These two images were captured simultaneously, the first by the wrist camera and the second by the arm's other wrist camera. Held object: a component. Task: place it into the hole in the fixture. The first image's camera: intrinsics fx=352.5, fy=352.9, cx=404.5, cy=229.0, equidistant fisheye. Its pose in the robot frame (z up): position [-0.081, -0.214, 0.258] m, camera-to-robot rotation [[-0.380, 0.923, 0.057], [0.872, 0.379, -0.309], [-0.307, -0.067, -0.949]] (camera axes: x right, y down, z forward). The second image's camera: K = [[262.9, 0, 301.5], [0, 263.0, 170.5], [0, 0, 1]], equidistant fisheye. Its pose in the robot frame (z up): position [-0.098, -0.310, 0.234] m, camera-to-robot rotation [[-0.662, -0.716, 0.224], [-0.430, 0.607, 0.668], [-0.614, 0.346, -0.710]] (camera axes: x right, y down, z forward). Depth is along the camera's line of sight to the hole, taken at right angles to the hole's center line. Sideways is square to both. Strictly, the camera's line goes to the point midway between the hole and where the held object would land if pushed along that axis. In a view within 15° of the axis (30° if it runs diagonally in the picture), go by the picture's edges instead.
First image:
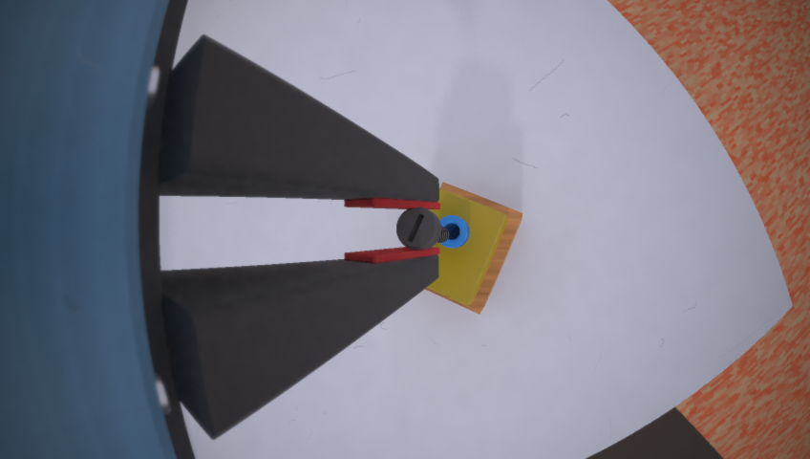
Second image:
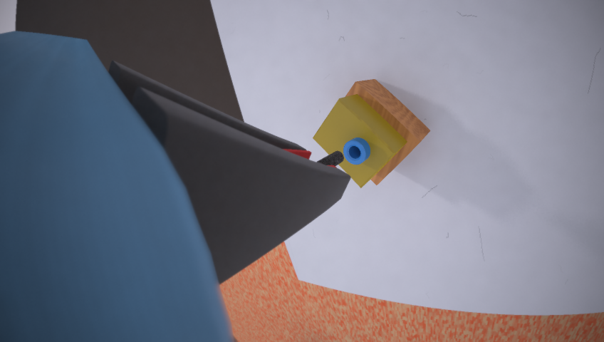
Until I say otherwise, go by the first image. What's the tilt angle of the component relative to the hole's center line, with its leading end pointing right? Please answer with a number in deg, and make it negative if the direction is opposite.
0
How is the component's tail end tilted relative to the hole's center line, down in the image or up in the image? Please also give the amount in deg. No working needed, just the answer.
0 deg
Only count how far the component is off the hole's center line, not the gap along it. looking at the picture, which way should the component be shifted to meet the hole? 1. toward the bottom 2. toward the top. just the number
2
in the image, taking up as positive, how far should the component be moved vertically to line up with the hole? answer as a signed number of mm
+1.9 mm
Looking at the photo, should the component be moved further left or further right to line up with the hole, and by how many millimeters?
Further right, 1.3 mm
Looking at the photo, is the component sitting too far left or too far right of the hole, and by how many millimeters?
Too far left, 1.3 mm
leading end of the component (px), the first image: (441, 234)
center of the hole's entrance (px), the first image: (451, 231)
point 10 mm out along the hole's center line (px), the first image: (446, 229)
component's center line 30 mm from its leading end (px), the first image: (418, 228)
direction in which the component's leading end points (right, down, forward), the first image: [0.31, 0.07, 0.95]
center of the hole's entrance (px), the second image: (353, 152)
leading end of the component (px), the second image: (338, 156)
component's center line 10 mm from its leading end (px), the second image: (326, 163)
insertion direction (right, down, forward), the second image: [0.61, -0.35, 0.71]
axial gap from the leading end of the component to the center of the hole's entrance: 12.4 mm
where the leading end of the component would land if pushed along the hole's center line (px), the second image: (351, 149)
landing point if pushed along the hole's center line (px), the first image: (448, 236)
